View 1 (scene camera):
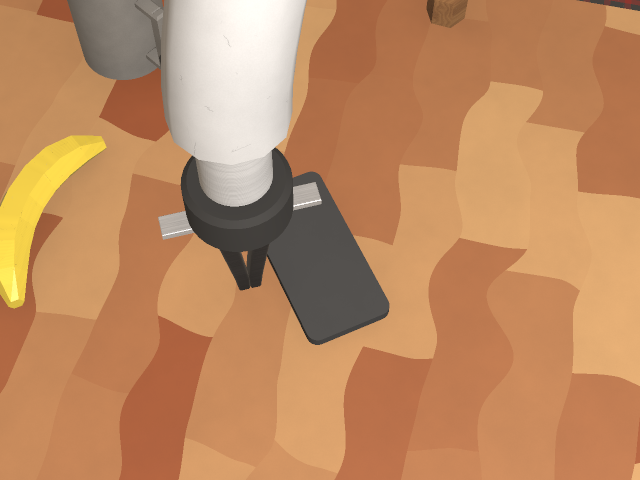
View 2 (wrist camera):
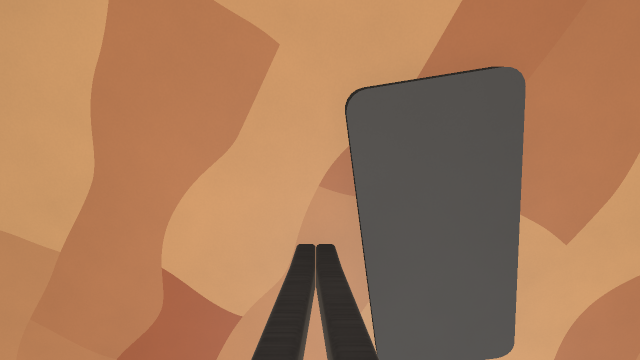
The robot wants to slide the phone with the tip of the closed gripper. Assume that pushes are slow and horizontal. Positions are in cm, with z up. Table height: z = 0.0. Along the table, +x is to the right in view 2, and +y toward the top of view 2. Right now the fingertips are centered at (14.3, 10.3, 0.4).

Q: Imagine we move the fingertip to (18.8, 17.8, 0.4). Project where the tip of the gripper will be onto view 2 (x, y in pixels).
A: (429, 90)

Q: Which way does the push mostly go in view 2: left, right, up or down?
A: up

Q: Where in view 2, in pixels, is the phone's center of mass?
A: (437, 238)

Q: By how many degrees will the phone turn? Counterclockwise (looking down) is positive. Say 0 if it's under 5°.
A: -24

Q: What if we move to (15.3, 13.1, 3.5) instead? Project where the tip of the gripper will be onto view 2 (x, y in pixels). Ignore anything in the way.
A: (344, 233)
